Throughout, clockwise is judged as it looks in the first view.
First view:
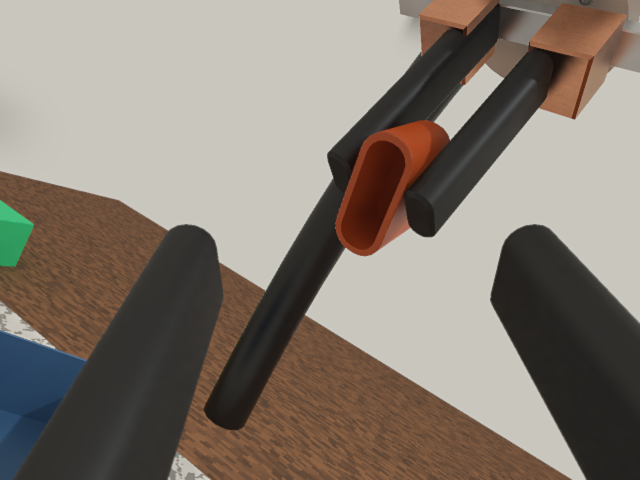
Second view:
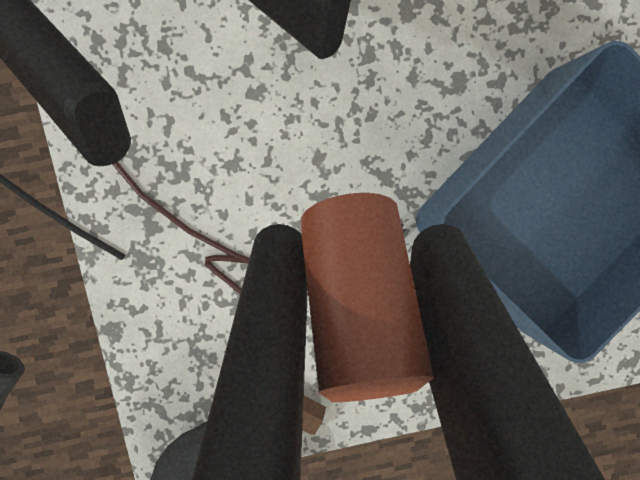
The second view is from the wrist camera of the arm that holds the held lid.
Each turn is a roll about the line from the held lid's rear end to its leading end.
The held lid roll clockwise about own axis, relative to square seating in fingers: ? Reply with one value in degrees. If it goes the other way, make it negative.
6

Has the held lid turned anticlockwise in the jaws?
No
